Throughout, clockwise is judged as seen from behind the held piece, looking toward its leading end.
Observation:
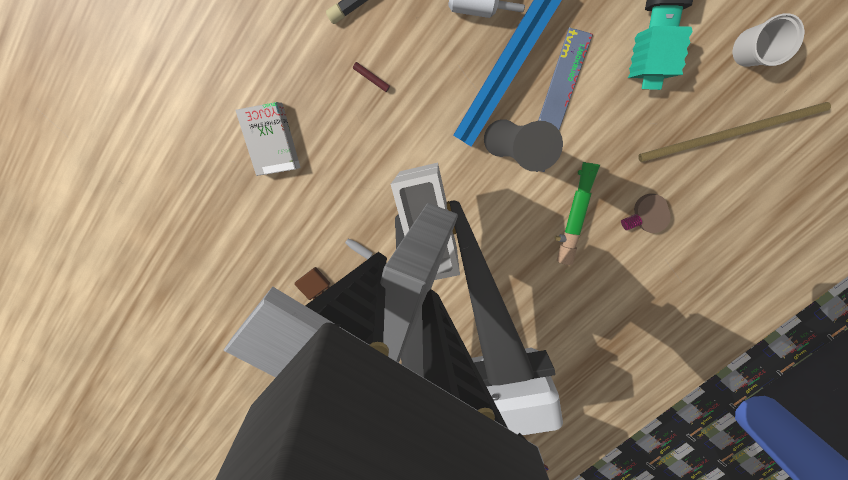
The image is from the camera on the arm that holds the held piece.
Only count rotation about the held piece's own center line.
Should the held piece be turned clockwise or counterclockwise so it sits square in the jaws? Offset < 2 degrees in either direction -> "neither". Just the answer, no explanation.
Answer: Clockwise
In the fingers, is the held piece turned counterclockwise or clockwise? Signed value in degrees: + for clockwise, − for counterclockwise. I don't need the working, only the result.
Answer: -26.1
